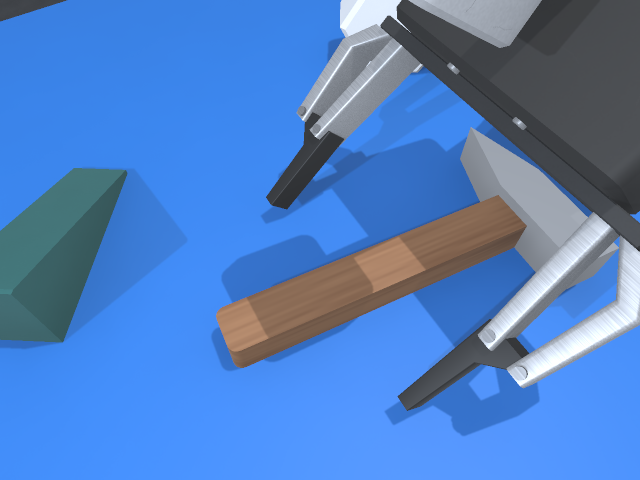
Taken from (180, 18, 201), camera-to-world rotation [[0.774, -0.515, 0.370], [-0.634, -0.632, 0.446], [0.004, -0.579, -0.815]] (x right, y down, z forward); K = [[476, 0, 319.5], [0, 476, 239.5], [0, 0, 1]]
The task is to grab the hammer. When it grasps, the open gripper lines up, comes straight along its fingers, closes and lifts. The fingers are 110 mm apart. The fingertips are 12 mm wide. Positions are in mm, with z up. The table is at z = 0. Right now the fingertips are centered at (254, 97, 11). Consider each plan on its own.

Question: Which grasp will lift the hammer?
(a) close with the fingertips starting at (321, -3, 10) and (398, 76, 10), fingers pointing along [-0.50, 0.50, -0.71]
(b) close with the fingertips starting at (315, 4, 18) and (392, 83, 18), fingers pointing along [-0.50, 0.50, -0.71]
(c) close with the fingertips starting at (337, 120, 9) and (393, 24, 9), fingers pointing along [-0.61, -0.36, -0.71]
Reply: (c)
